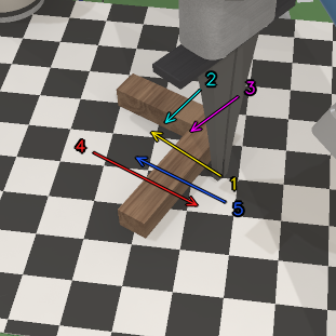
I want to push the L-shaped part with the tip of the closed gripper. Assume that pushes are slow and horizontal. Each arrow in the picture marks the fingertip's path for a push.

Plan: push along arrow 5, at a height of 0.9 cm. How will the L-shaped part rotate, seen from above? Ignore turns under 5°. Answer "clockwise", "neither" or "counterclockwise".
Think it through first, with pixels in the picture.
The push goes from (225, 201) to (136, 158).
In the picture, it goes mostly left.
The center of mass is at (172, 144).
The push's line passes below the center of mass.
Pushing left, below the center of mass, turns it clockwise.
Answer: clockwise
